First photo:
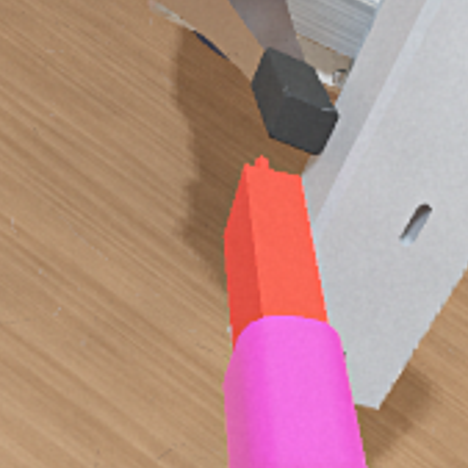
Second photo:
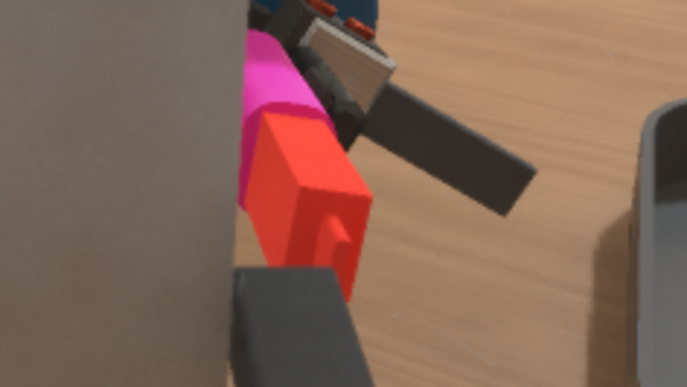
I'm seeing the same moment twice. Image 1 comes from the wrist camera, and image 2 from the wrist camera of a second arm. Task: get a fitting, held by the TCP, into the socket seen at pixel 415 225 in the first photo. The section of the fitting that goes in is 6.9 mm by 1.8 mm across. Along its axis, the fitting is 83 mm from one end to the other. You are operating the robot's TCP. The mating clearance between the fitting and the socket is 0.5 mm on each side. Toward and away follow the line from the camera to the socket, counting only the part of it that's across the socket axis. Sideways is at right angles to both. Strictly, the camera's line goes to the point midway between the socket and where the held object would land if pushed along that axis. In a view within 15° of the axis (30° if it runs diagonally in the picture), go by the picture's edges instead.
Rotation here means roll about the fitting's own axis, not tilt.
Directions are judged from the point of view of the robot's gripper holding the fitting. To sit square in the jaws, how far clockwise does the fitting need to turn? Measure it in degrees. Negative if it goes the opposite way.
-22
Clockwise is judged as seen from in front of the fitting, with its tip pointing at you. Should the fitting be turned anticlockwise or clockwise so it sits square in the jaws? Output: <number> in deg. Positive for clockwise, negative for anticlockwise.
22
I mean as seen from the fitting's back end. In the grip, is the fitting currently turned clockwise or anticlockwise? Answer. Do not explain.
Clockwise
